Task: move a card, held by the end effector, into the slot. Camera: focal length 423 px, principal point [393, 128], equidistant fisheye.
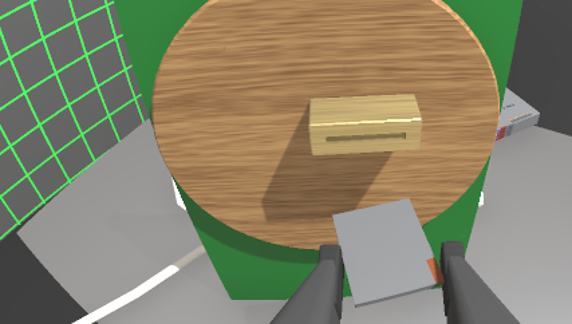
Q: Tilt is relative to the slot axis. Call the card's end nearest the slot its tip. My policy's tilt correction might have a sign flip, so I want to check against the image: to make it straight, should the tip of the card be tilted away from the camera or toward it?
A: The tip should be tilted toward the camera.
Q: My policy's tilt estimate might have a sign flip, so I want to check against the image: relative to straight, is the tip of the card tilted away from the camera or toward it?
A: The tip is tilted away from the camera.
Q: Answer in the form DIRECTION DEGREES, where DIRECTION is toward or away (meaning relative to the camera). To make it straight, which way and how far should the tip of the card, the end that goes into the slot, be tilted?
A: toward 2
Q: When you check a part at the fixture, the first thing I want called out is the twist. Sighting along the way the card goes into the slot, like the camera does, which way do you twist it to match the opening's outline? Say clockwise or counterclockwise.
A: clockwise
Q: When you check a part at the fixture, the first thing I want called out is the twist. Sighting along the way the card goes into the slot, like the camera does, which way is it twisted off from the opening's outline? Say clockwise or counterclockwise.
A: counterclockwise
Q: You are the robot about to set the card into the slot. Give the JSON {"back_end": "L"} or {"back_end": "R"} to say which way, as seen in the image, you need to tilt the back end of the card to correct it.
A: {"back_end": "L"}
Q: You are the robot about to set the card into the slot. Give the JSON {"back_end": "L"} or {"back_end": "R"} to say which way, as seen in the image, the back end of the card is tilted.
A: {"back_end": "R"}
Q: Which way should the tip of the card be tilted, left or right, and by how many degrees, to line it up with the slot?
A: Right, 9 degrees
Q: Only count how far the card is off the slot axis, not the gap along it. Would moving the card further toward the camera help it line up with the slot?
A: Yes
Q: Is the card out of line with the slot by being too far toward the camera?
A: No
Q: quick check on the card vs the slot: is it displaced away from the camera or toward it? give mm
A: away from the camera, 15.6 mm
